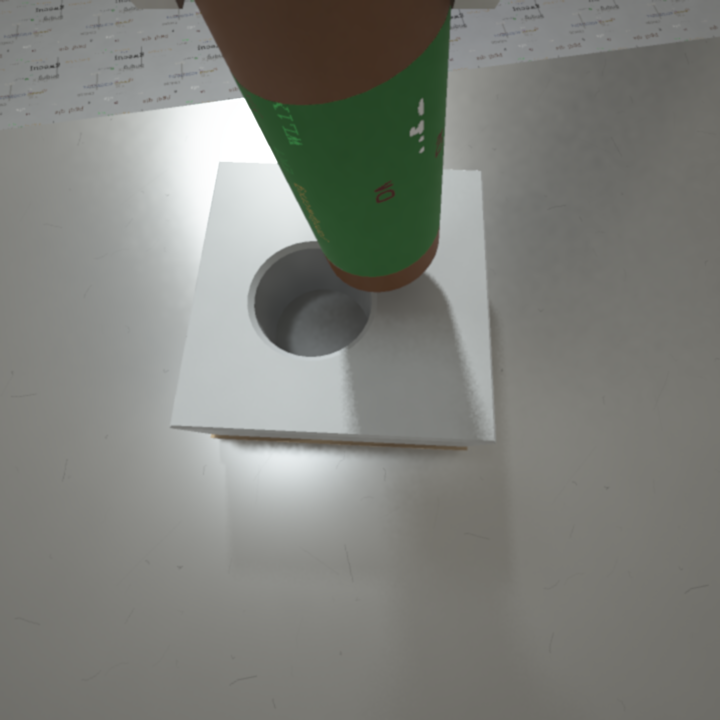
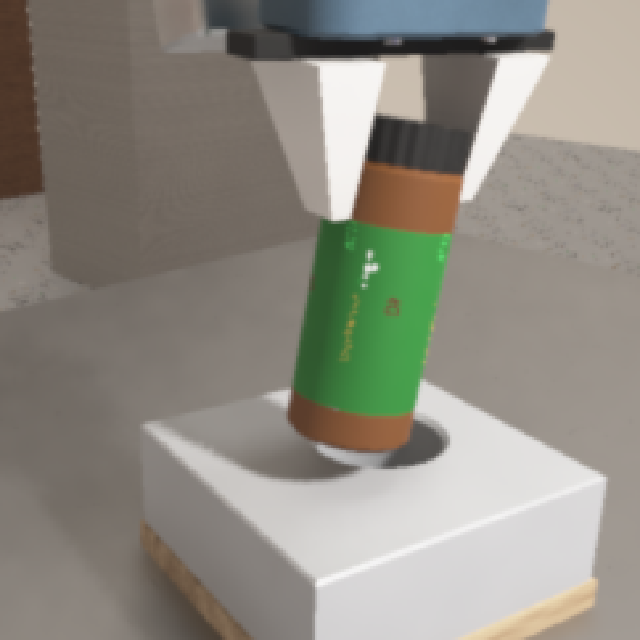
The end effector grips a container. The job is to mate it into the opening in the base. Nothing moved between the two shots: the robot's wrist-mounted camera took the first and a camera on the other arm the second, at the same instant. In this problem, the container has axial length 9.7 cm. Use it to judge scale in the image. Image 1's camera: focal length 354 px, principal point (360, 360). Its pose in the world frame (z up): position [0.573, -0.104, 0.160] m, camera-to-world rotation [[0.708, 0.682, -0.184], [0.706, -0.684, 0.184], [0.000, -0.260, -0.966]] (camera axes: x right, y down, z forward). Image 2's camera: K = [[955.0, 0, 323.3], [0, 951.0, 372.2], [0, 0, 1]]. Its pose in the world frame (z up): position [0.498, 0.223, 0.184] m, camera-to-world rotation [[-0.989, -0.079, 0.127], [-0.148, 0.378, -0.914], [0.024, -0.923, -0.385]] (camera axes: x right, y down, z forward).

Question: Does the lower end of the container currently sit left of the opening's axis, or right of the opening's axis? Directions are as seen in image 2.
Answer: Left

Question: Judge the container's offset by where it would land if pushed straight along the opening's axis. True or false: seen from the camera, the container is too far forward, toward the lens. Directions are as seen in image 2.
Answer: True

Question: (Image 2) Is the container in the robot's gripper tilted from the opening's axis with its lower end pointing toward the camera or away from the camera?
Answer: Toward

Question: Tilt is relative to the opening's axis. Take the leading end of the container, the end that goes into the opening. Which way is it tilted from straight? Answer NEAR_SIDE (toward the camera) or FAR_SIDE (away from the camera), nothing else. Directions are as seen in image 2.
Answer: NEAR_SIDE

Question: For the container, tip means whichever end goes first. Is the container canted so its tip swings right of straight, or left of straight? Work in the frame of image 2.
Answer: Left

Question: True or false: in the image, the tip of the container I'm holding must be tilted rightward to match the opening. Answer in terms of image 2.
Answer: True
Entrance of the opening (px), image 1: (312, 298)
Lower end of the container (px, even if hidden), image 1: (381, 243)
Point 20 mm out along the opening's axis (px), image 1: (304, 271)
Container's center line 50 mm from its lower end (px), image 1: (353, 111)
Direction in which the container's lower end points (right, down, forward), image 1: [0.18, 0.26, 0.95]
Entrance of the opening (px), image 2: (378, 434)
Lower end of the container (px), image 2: (346, 431)
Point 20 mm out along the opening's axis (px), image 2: (381, 382)
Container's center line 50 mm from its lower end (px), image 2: (376, 278)
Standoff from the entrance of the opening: 14.2 mm
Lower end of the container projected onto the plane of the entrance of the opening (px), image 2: (345, 470)
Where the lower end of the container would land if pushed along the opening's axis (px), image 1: (379, 264)

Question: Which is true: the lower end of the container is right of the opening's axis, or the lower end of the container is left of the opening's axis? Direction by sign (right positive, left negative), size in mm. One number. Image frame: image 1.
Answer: +26.6
